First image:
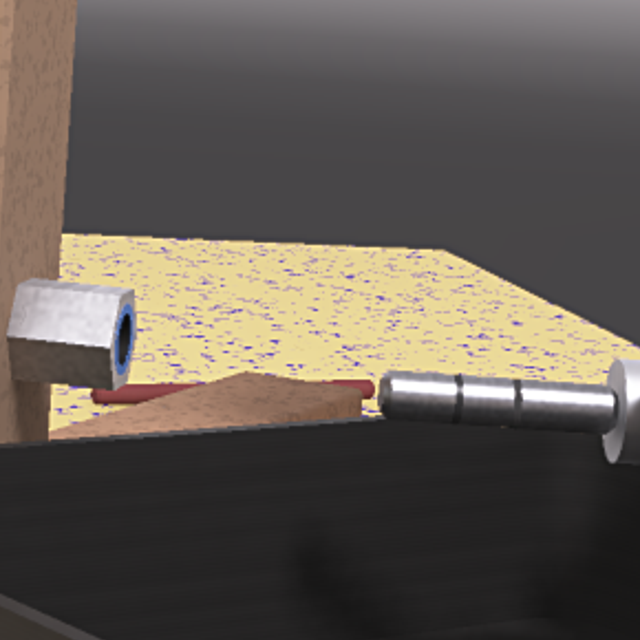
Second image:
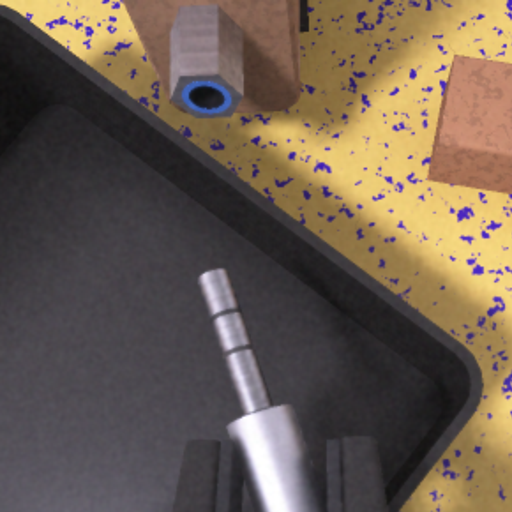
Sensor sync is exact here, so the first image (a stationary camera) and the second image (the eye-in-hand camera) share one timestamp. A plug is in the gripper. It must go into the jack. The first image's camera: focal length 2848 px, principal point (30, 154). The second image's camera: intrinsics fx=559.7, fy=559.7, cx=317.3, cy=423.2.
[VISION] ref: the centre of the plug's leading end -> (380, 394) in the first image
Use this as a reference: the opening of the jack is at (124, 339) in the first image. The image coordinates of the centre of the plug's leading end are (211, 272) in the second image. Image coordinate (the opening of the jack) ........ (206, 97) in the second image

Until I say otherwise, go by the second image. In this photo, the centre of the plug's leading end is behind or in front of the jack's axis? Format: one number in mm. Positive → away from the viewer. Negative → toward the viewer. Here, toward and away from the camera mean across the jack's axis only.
3.2

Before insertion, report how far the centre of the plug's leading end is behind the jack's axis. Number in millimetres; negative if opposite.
3.2

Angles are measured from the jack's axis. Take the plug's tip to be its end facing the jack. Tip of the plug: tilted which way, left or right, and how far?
17° to the left

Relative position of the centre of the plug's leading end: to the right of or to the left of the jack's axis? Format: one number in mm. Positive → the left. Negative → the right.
-0.7

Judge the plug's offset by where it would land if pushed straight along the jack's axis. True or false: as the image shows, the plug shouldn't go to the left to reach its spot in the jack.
False

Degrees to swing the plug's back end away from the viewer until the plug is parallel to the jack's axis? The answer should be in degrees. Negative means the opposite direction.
3

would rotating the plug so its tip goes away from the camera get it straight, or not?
no
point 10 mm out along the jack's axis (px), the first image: (198, 347)
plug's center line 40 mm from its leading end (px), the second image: (276, 465)
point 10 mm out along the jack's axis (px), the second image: (207, 146)
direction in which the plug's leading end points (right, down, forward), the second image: [-0.33, -0.94, 0.08]
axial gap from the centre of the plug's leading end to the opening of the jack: 34.0 mm
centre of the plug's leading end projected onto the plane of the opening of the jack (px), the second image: (210, 108)
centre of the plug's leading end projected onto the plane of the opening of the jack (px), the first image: (122, 364)

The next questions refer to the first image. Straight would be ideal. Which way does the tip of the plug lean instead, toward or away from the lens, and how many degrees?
Toward the lens, 18°
